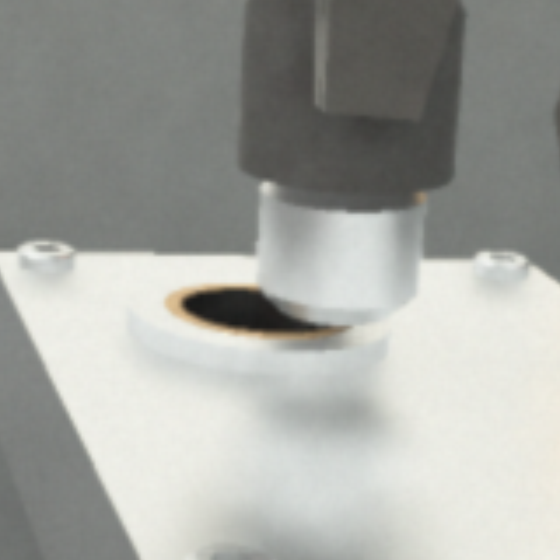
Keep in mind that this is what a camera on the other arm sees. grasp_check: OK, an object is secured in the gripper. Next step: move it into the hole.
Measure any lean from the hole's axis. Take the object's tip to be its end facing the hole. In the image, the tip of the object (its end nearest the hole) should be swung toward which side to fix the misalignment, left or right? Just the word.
left

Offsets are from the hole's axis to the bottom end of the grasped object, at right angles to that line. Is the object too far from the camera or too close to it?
Too close to the camera, by 4 mm.

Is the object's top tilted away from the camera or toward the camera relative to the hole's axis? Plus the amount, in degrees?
Toward, 1°

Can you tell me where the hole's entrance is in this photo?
(259, 310)

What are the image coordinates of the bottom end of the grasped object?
(335, 308)

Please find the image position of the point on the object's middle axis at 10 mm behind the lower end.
(341, 208)

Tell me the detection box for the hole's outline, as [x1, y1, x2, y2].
[179, 287, 339, 334]

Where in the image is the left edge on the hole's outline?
(179, 302)

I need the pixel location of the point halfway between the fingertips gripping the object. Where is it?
(339, 88)

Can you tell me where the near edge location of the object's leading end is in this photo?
(335, 325)

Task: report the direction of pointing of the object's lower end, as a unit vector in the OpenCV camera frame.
[-0.04, 0.98, 0.21]

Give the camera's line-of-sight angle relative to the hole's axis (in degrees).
74°

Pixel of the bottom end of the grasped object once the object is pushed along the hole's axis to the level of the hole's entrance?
(333, 328)
